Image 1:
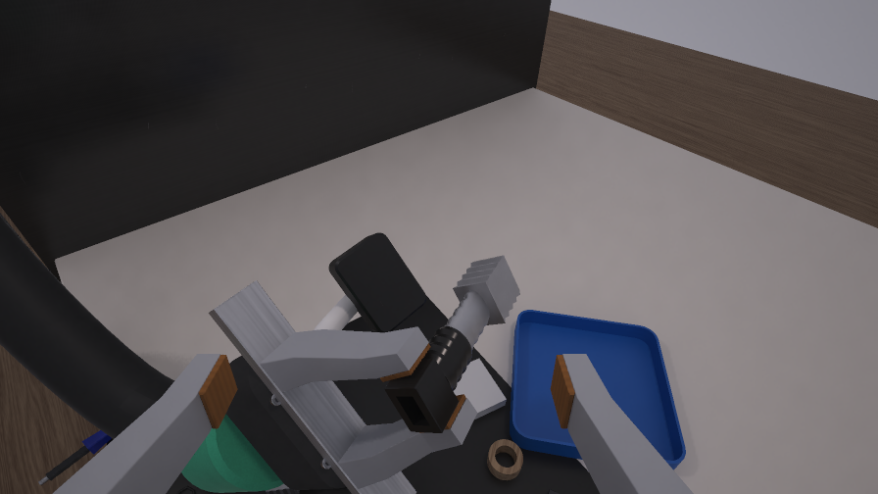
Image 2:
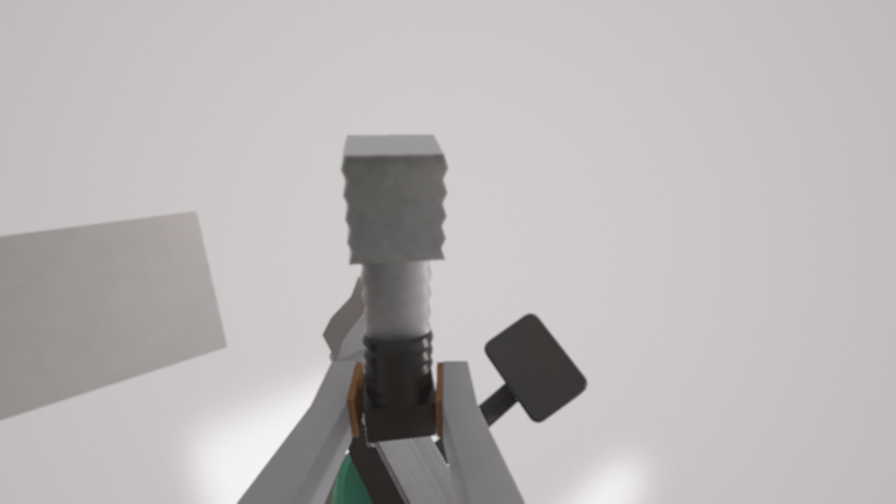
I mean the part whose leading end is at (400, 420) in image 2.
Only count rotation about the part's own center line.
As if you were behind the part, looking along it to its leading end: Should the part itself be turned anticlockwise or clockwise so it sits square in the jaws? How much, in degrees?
Clockwise, 9°
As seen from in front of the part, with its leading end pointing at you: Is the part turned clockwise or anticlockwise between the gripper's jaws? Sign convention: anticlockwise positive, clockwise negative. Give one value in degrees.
-9
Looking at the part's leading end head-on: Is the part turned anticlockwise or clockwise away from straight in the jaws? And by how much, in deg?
Clockwise, 9°
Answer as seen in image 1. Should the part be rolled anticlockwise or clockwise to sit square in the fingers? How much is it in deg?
Anticlockwise, 9°
